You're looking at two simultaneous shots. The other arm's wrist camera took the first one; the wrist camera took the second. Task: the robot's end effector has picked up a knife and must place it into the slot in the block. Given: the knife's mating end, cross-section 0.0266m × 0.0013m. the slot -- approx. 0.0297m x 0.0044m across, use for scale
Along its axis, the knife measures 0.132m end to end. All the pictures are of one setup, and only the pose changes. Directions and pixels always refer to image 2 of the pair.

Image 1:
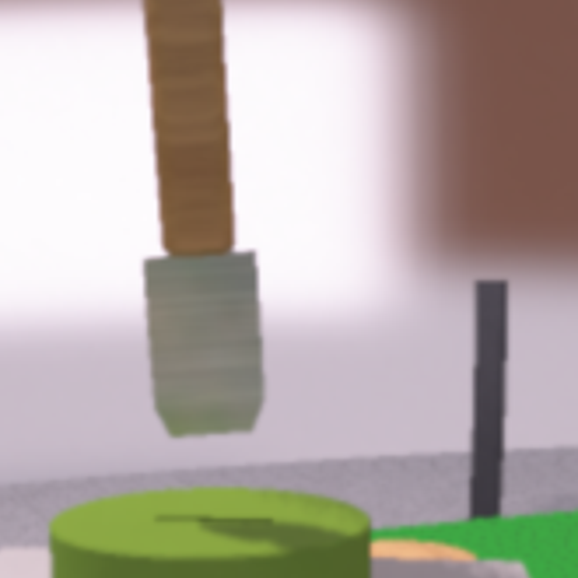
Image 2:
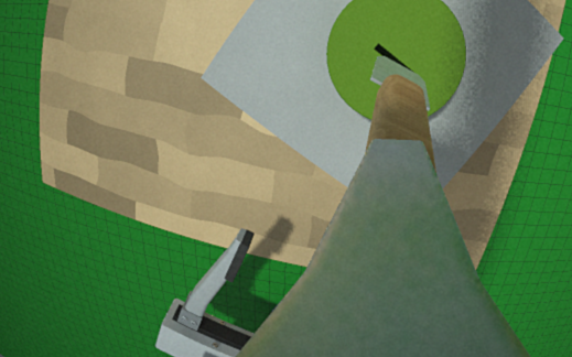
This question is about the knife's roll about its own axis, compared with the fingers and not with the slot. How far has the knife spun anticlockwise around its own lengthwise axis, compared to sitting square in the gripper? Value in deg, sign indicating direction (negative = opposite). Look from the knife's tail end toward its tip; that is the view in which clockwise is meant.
-27
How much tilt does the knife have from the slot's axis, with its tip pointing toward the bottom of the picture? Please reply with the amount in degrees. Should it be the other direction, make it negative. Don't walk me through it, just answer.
-9

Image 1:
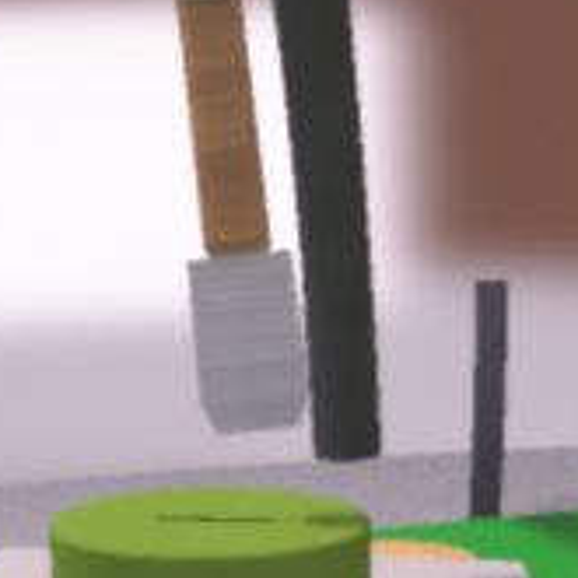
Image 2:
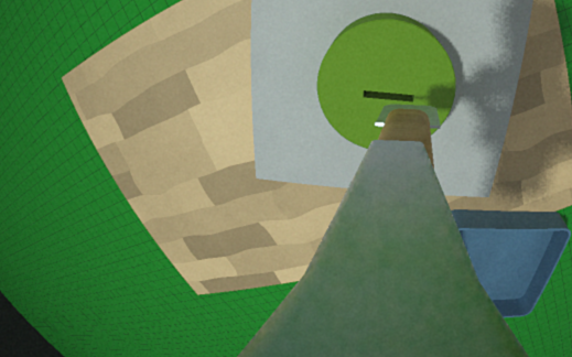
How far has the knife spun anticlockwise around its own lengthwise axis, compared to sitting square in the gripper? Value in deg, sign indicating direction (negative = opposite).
1
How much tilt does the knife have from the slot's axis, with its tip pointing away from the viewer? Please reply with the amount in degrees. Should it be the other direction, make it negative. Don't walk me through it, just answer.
11

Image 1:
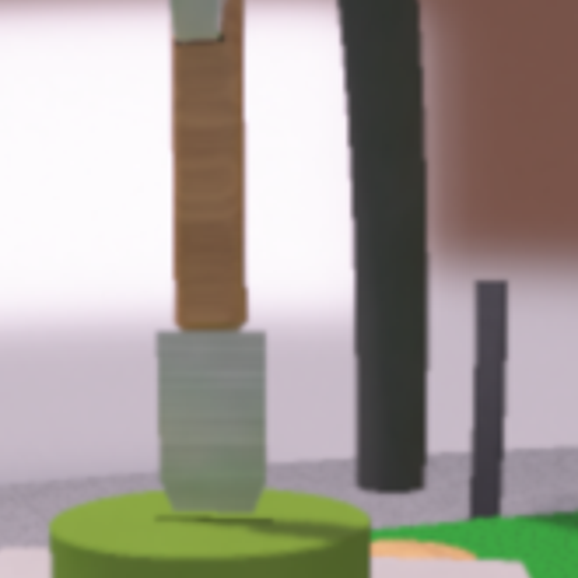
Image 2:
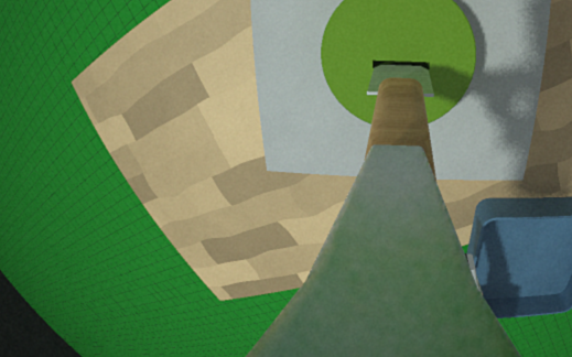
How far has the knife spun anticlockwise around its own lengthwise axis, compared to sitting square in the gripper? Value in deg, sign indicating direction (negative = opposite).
0
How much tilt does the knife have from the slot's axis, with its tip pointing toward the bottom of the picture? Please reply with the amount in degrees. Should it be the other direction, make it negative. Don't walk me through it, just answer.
0
